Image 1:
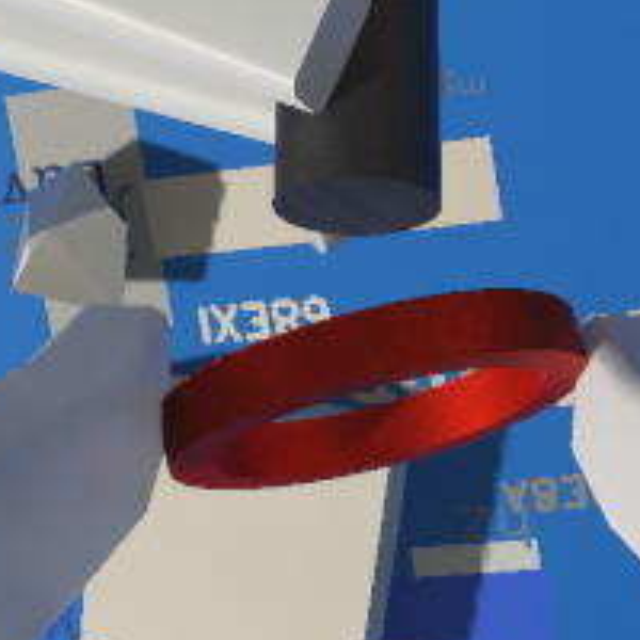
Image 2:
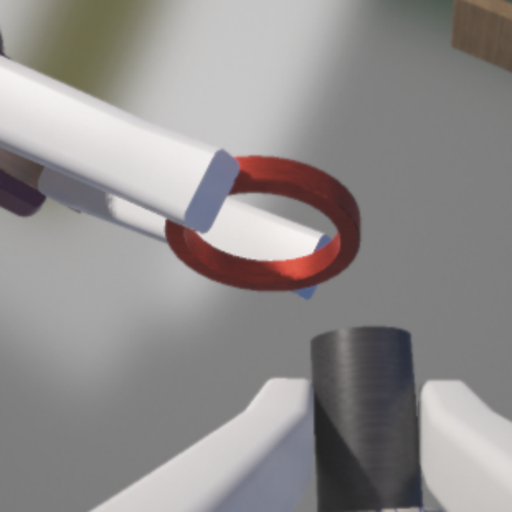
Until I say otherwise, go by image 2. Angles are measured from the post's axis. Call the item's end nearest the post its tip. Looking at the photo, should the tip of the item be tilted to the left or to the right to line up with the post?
To the right.

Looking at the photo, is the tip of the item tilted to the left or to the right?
To the left.

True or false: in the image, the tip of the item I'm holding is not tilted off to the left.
False

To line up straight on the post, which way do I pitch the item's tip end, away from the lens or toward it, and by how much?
Away from the lens, 14°

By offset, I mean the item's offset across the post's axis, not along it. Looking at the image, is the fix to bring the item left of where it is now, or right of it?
The fix is to bring it right.

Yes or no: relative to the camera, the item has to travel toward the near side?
Yes
